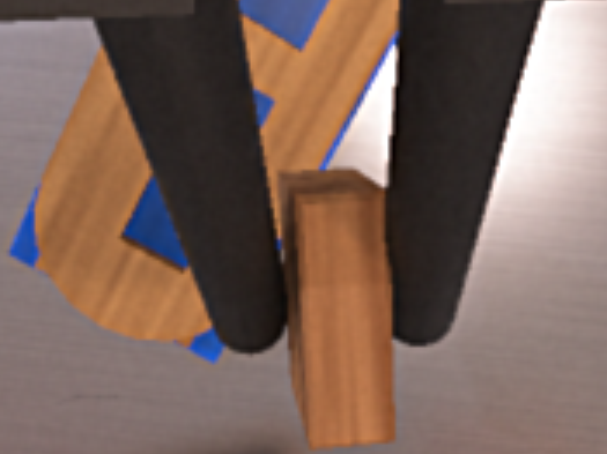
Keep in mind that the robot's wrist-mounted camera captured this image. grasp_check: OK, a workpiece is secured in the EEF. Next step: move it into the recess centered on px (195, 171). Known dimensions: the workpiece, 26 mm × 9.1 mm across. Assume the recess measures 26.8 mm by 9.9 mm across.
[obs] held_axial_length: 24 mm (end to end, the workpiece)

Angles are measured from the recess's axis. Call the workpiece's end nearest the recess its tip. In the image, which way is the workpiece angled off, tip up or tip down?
Tip down

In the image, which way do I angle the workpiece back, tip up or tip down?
Tip up

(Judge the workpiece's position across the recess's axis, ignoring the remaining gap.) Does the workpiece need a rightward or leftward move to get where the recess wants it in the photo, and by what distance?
Leftward, 16.9 mm

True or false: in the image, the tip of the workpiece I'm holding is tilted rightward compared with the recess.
False

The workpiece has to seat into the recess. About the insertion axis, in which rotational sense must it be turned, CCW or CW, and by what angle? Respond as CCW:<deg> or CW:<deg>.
CW:33

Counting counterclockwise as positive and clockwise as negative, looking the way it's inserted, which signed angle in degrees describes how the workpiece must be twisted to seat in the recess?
-33°

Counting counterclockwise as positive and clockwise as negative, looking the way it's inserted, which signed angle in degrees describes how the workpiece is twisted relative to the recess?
33°

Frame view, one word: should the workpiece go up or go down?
up

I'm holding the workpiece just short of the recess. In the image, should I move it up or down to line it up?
up
